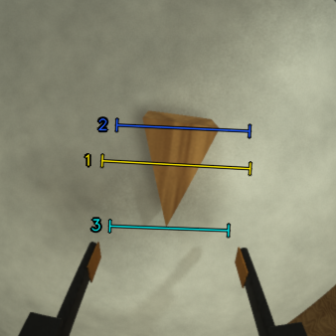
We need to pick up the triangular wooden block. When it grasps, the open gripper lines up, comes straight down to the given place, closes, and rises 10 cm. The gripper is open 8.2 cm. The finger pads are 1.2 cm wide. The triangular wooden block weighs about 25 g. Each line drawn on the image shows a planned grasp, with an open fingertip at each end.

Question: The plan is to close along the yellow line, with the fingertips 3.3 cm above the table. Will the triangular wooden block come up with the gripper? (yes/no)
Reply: no
